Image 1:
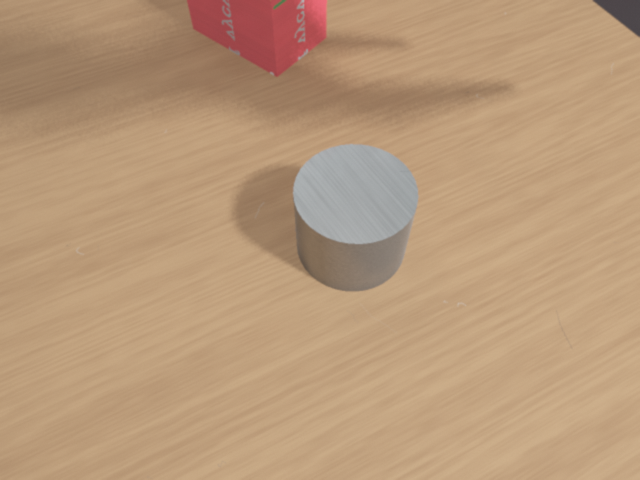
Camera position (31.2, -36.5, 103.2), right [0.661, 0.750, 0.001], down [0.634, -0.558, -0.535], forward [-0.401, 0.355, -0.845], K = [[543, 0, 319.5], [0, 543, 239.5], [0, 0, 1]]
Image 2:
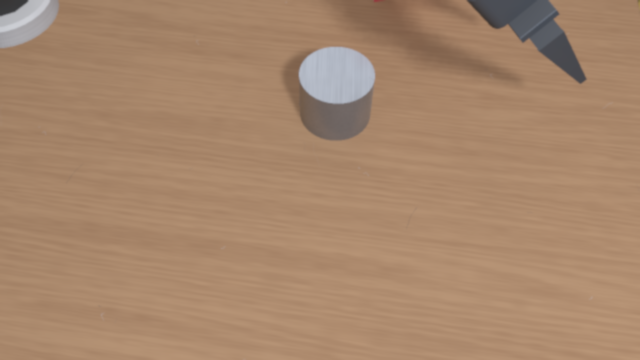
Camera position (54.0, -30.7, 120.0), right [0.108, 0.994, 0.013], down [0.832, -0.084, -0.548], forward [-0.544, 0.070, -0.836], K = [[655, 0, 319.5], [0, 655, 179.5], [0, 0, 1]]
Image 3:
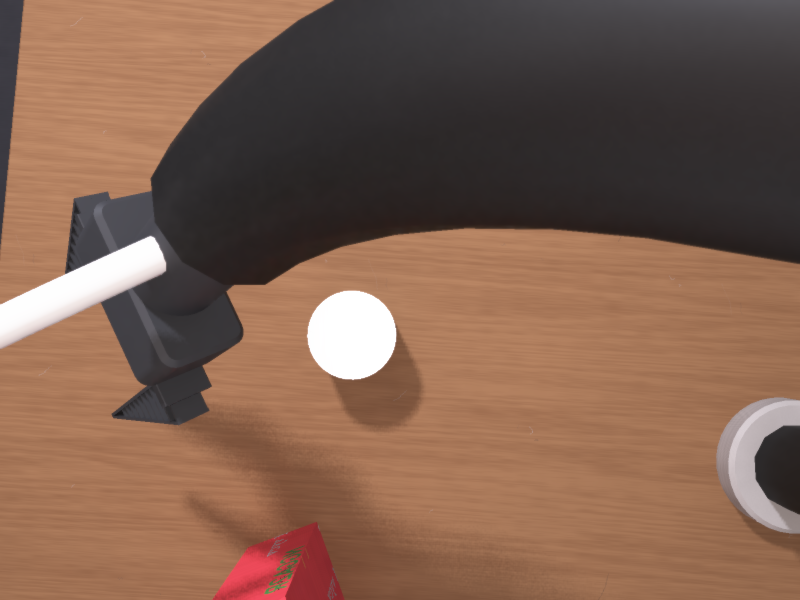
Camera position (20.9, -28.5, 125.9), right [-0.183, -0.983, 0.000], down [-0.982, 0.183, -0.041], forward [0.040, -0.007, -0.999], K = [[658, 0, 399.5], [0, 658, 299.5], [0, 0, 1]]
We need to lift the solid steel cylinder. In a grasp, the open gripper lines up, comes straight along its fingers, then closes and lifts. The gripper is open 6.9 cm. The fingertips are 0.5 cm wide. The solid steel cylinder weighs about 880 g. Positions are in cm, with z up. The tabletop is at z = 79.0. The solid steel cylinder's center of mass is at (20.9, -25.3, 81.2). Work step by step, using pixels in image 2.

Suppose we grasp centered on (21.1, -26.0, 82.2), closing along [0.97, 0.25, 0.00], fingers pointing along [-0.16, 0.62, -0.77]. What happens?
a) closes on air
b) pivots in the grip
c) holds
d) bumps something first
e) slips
Open fingertips: (311, 56) and (344, 121)
Their height above the table: 3.2 cm
Way in: clear.
The fingers overlap it by 1.8 cm from their tips.
Width at the pads: 5.5 cm
Once gripped, the pads press on it about 10° from head-on.
Weight: about 880 g
Center of mass: (336, 94)
The pads can hold that.
Answer: c
